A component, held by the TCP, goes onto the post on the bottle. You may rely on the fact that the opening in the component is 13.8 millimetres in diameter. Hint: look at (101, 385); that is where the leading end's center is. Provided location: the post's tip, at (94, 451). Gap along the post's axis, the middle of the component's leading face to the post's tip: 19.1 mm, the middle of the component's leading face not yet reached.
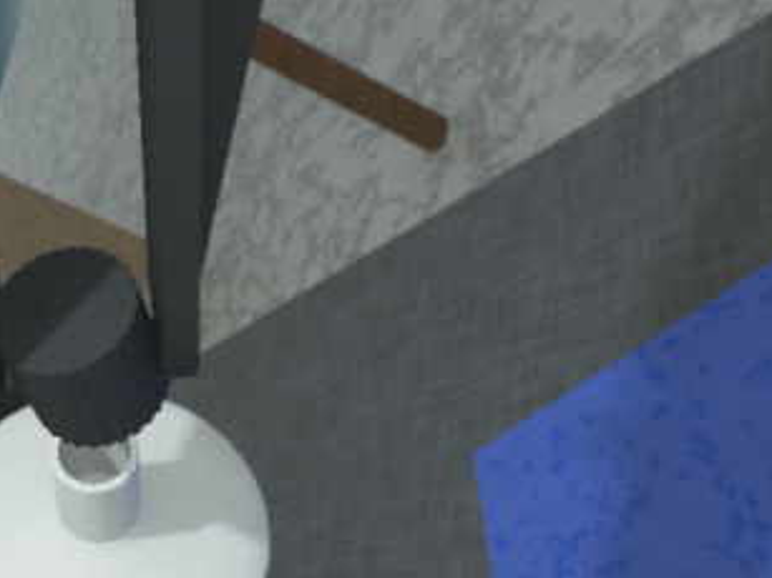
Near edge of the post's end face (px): (96, 491)
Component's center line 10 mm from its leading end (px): (78, 342)
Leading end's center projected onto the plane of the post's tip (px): (105, 457)
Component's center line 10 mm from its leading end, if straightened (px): (98, 340)
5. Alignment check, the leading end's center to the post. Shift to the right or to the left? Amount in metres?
Left, 0.0016 m
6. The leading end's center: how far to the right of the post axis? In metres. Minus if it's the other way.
0.0016
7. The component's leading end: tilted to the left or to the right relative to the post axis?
Right
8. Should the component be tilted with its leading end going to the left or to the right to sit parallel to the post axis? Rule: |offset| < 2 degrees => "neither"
Left
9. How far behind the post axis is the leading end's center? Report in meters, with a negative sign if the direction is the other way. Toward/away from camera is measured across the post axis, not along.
-0.0011
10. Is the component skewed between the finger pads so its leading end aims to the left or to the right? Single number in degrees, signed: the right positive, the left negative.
13.5
